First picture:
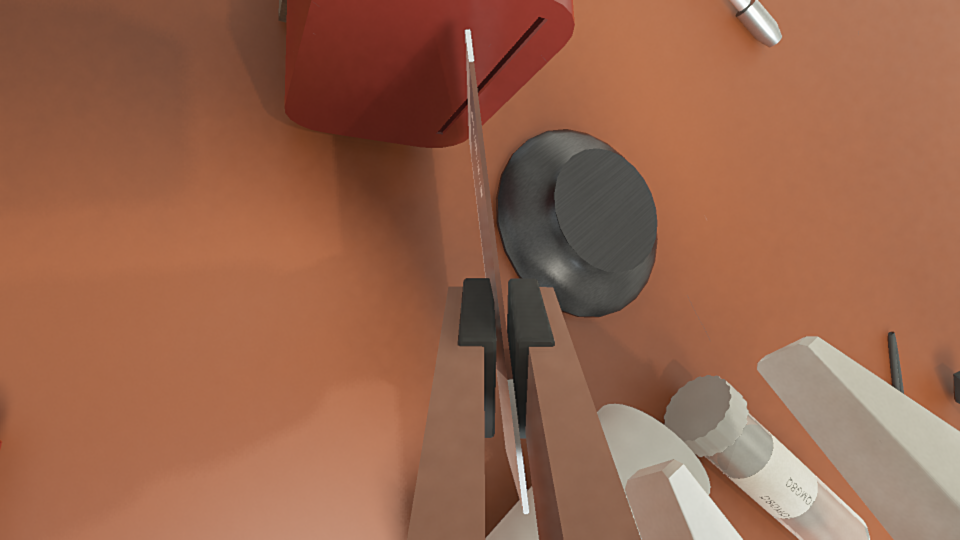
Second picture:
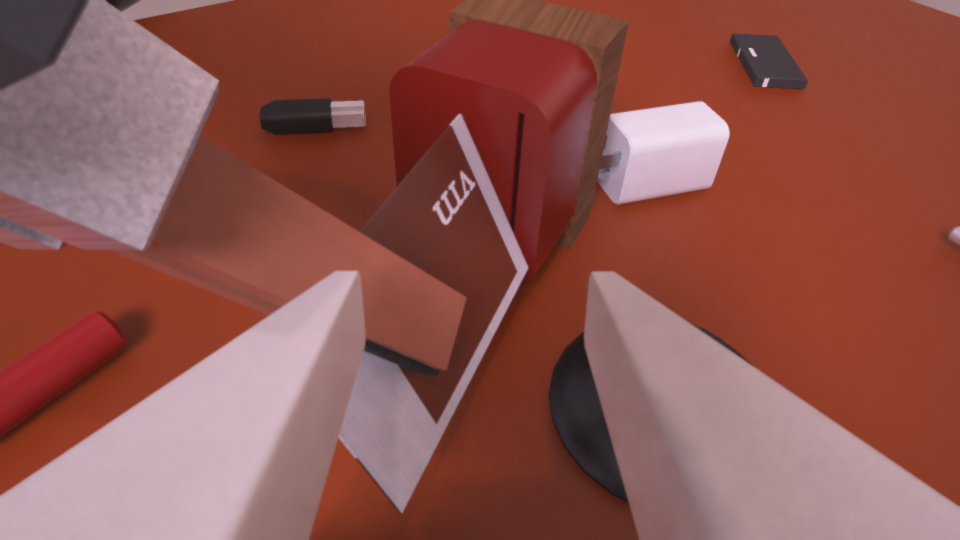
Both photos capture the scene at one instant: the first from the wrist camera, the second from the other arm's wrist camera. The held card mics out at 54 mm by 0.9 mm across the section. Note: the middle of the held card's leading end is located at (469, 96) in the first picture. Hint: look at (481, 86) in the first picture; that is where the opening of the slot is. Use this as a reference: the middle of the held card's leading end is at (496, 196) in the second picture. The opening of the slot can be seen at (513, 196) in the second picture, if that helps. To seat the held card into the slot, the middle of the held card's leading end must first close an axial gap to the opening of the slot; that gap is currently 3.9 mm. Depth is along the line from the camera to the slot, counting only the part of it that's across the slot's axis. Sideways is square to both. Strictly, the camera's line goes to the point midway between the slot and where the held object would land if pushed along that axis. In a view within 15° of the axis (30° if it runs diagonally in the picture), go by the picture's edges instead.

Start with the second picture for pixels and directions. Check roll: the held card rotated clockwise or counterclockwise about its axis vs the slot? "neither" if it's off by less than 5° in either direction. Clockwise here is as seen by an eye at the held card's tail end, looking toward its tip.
Counterclockwise

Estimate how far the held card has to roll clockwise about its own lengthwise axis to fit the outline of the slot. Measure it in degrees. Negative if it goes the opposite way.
26

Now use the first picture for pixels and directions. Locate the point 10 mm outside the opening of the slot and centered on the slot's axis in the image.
(483, 125)

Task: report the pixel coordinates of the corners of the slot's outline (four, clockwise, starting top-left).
(536, 21), (543, 22), (443, 132), (439, 131)

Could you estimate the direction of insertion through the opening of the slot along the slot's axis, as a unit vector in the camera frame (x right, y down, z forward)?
[-0.04, -0.98, 0.18]

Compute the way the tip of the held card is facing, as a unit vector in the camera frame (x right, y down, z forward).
[-0.12, -0.98, 0.13]

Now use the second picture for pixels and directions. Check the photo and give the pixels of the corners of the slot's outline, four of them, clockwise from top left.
(518, 116), (523, 118), (510, 262), (506, 260)

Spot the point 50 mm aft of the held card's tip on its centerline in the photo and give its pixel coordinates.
(420, 314)

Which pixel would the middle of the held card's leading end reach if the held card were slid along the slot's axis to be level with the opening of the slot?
(502, 189)

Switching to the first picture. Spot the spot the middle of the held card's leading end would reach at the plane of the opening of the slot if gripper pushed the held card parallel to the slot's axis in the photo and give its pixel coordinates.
(468, 81)

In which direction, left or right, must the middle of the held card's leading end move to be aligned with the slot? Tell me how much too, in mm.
Right, 3 mm

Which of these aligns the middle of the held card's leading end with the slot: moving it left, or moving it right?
Right
